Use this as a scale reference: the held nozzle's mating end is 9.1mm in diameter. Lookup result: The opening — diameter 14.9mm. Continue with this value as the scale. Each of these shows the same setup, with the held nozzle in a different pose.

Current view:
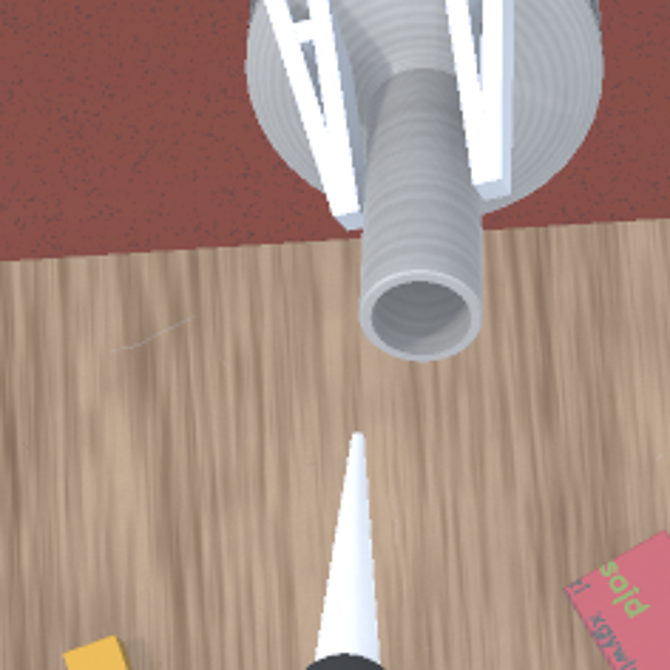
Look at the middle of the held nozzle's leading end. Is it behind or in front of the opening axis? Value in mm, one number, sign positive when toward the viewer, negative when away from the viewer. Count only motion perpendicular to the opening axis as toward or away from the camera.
-13
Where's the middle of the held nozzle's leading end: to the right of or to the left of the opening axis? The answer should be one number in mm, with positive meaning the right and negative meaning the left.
-9
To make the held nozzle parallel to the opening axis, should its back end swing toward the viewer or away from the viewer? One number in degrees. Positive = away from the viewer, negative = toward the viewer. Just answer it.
4
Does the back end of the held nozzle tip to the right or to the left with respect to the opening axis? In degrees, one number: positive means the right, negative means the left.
0
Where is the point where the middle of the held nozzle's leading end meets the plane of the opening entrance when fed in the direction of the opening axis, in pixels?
x=360, y=379

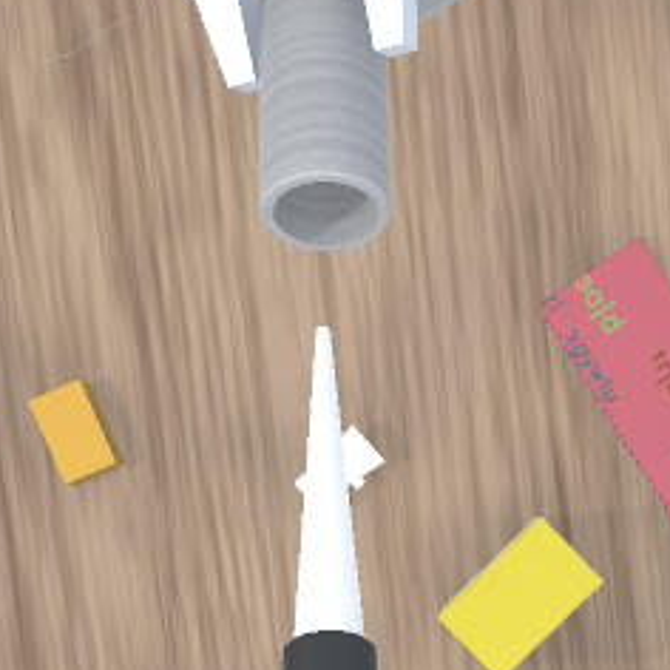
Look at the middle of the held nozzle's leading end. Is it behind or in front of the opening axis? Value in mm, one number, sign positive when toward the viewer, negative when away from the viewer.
1
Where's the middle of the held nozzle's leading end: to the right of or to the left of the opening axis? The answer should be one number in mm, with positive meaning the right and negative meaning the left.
-1
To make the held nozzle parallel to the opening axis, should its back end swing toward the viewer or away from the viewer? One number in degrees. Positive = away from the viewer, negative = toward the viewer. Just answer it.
0
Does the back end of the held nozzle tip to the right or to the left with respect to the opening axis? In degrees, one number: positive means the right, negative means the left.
0
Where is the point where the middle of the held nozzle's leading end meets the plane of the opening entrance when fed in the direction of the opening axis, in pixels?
x=321, y=208

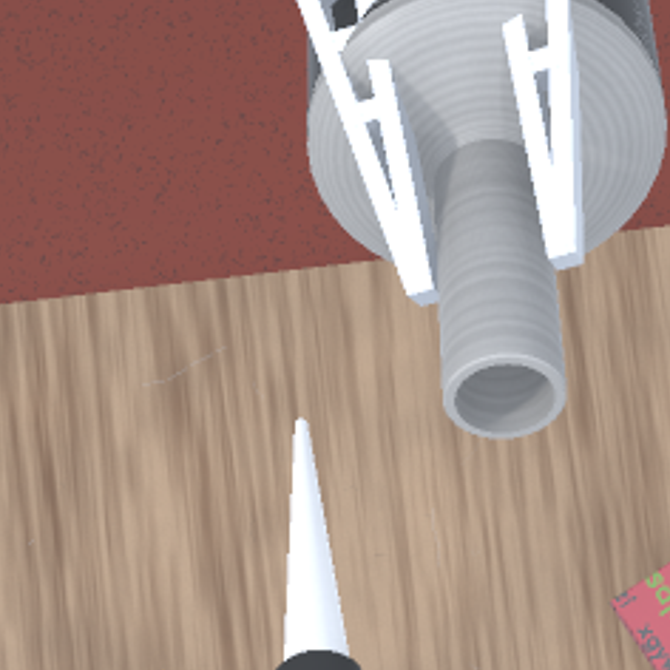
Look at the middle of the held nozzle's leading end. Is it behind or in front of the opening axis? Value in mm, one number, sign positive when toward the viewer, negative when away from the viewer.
-4
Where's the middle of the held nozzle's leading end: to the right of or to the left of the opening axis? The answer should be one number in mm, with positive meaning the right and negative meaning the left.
-30
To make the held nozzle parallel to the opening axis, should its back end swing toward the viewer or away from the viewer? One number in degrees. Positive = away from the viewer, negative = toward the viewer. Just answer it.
2
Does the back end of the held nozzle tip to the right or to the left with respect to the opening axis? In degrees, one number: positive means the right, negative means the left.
4
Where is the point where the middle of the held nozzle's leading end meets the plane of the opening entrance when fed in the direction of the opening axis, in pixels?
x=301, y=422

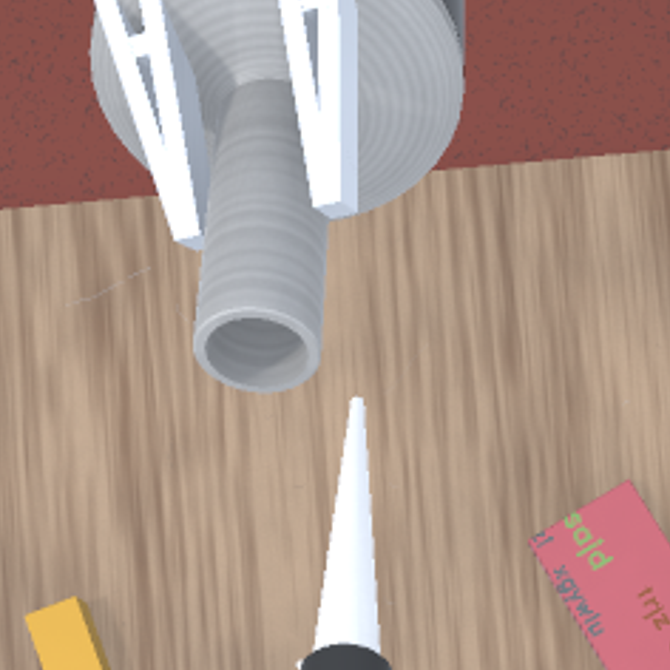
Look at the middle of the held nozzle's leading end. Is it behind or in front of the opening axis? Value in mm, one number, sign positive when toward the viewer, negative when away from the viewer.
-5
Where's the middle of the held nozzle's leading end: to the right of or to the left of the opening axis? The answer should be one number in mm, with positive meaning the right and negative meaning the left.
15
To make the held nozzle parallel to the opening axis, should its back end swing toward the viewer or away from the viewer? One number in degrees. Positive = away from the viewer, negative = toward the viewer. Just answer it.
2
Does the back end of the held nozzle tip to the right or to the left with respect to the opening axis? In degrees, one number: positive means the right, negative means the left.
0
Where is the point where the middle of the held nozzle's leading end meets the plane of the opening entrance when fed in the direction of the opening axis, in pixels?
x=358, y=382

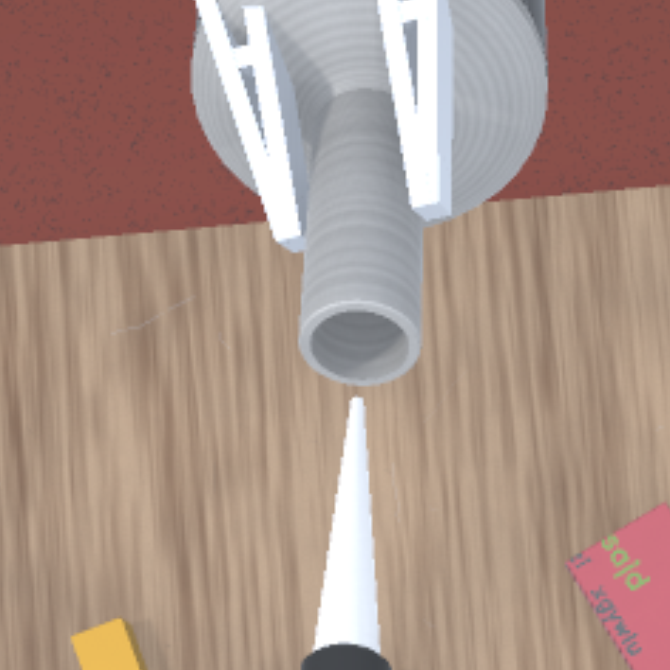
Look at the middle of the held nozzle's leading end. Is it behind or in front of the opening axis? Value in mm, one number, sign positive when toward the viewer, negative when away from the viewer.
0
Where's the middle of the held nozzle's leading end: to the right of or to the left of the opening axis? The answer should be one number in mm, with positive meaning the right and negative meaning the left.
0
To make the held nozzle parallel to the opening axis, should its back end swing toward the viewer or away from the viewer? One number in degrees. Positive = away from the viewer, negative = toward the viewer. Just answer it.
0
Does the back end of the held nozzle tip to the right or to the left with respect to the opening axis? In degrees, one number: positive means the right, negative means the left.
0
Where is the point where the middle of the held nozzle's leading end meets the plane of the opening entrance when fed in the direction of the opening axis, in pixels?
x=359, y=346

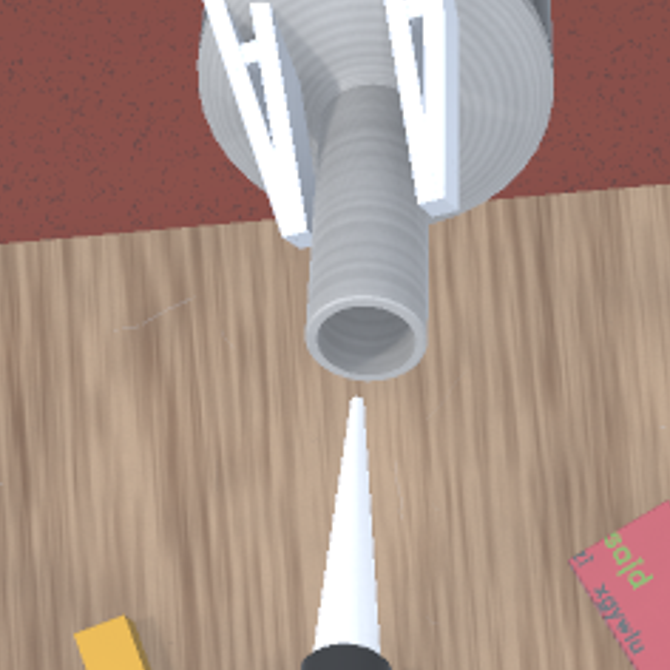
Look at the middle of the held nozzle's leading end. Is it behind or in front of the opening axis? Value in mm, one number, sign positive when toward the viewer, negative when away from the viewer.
0
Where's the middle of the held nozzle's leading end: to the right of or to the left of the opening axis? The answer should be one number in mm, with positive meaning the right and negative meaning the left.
-1
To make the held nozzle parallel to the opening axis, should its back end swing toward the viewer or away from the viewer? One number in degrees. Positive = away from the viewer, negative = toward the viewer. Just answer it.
0
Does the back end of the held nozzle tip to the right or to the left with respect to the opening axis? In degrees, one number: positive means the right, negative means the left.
0
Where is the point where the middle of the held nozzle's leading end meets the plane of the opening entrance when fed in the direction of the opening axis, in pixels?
x=360, y=341

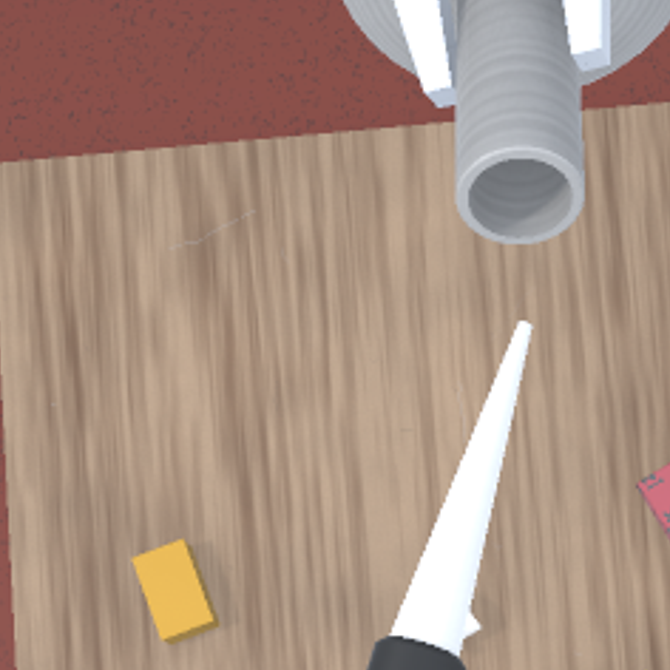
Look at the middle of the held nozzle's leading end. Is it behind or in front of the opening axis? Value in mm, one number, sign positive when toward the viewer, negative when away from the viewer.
6
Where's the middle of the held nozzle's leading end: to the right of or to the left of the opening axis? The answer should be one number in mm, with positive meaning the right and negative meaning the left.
0
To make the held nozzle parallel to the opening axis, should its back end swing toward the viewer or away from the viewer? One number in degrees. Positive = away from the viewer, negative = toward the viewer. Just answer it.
-17
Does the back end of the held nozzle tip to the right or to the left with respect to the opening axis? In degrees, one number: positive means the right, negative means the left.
-18
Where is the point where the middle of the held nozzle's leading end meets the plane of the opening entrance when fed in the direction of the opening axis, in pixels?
x=521, y=164

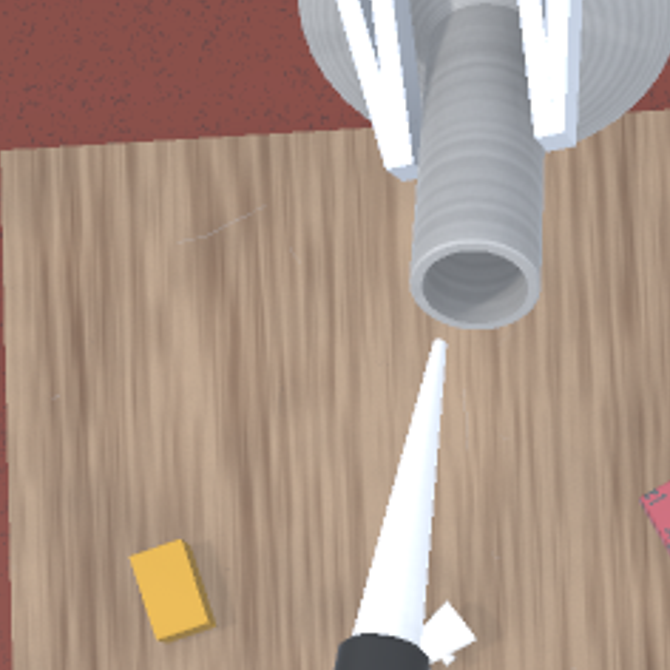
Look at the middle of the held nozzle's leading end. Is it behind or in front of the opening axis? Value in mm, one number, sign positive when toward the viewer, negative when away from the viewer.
0
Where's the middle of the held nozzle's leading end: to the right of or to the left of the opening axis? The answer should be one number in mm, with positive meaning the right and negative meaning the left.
-4
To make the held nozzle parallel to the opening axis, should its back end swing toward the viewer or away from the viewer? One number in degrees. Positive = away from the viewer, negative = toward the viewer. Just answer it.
-8
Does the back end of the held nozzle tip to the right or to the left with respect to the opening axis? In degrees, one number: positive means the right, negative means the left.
-6
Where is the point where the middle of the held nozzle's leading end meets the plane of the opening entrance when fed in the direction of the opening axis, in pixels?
x=443, y=287
